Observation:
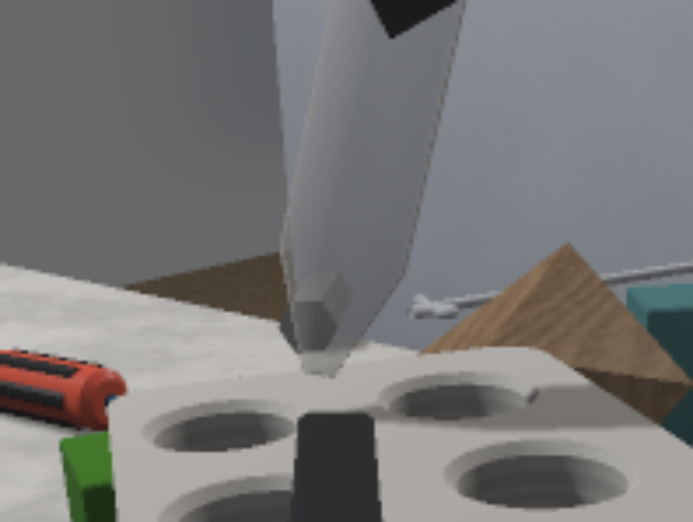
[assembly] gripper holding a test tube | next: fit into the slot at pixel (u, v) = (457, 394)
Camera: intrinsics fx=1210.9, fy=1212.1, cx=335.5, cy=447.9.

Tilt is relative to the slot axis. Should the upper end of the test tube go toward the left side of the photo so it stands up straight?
Yes

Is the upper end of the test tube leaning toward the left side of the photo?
No

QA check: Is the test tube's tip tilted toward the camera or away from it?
The tip is tilted 14° toward the camera.

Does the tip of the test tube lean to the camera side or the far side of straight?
It leans to the camera side, by 14°.

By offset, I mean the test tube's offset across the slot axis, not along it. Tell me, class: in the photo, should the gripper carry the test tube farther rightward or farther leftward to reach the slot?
It should carry it farther rightward.

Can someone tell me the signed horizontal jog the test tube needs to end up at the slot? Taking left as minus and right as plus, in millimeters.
+25.5 mm

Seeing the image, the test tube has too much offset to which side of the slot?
The left

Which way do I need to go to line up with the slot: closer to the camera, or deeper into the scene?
Deeper into the scene.
